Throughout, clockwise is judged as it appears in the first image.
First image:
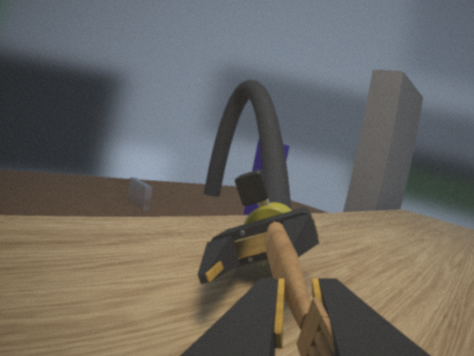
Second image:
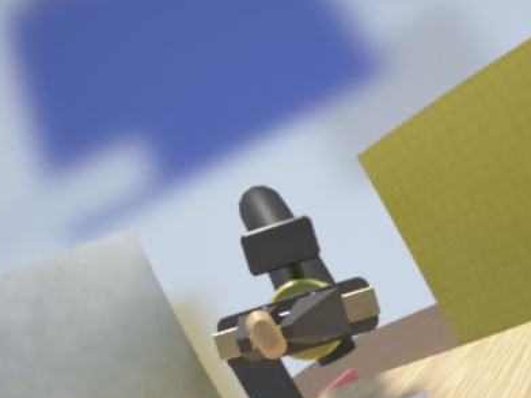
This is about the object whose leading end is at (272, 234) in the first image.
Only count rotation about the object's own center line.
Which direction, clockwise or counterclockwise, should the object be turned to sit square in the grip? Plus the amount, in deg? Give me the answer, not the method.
Counterclockwise, 16 degrees
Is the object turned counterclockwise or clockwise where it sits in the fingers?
Clockwise
